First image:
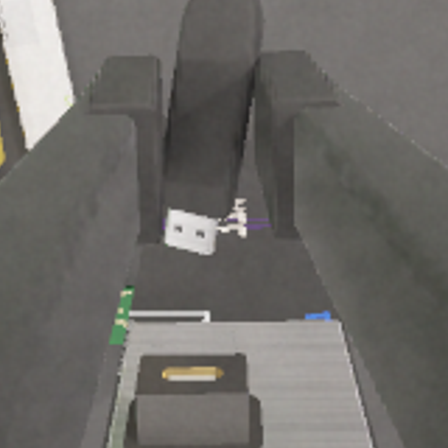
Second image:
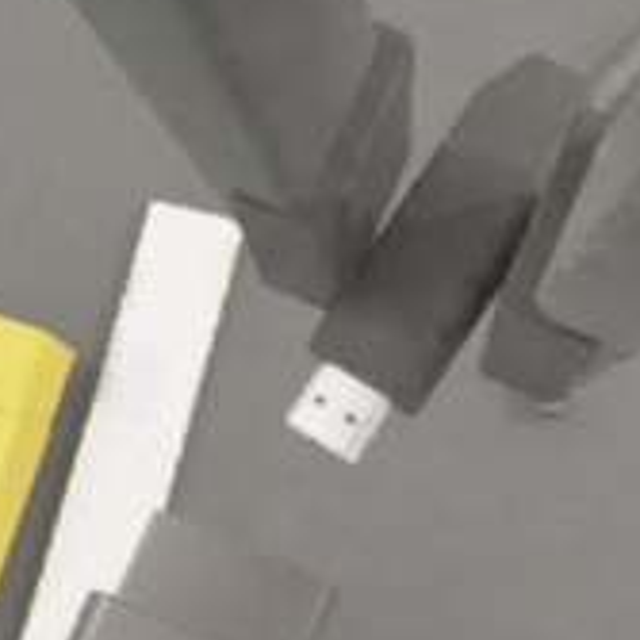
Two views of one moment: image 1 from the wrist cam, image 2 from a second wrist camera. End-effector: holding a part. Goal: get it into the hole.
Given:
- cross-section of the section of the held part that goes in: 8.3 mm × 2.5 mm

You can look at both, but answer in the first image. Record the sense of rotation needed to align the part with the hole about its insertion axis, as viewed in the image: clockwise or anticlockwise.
anticlockwise
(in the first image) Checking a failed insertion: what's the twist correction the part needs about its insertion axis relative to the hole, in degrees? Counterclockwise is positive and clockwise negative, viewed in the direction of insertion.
13°
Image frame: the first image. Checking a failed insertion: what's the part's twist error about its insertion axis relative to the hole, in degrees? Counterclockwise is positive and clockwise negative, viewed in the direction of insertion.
-13°
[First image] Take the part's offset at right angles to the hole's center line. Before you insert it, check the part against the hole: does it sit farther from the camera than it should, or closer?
Farther
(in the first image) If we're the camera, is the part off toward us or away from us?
away from us
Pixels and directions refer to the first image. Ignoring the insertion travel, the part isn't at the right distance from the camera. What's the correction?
Bring it closer to the camera.
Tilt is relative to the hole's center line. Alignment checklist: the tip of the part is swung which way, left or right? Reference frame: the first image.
left
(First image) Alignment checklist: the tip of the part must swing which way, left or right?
right
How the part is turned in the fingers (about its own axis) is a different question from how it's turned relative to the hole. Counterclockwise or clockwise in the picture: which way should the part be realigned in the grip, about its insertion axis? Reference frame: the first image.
counterclockwise
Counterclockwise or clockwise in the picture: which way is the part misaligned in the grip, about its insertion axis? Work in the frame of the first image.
clockwise
